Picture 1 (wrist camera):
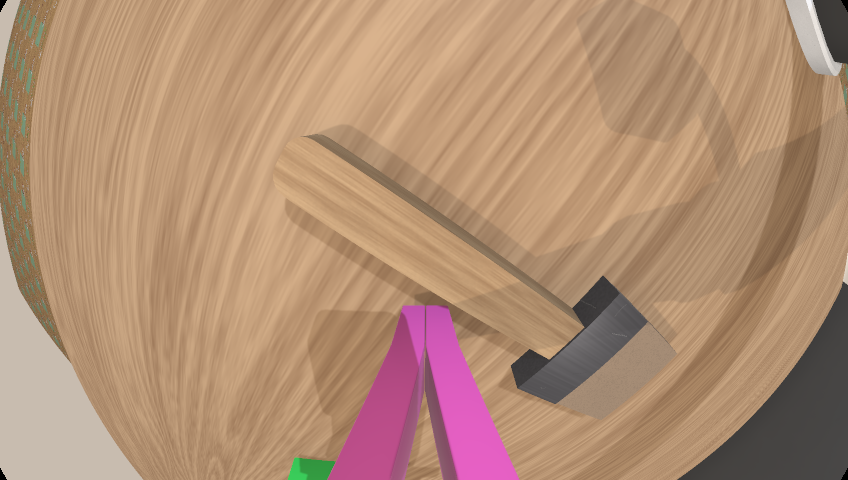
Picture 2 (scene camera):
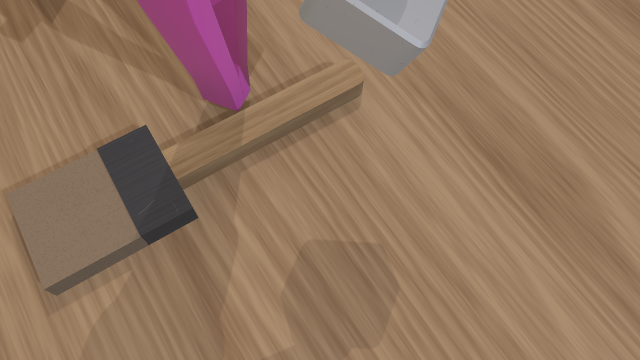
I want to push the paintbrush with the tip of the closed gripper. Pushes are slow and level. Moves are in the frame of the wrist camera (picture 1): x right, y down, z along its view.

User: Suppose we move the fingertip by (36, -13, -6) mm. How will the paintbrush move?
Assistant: It slides, and turns clockwise by about 20° (seen from above).

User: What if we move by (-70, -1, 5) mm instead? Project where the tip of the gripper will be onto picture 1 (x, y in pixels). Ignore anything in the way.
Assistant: (252, 313)

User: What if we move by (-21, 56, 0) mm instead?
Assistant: (372, 451)
